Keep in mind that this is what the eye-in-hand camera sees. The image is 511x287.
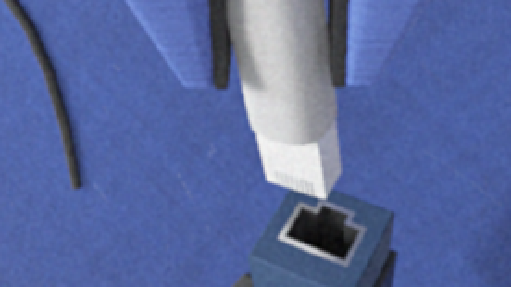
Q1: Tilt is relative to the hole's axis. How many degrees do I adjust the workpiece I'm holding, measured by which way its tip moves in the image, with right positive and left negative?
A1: -4.4°
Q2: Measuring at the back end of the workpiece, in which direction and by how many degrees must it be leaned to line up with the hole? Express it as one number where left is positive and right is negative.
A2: -4.4°
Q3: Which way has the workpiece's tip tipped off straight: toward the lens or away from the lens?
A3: Toward the lens, by 5.0°.
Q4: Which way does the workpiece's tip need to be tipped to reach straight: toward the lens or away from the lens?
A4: Away from the lens, by 5.0°.
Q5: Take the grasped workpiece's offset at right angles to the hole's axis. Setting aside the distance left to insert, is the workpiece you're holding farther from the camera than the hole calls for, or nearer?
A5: Farther
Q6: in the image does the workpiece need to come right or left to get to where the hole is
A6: right
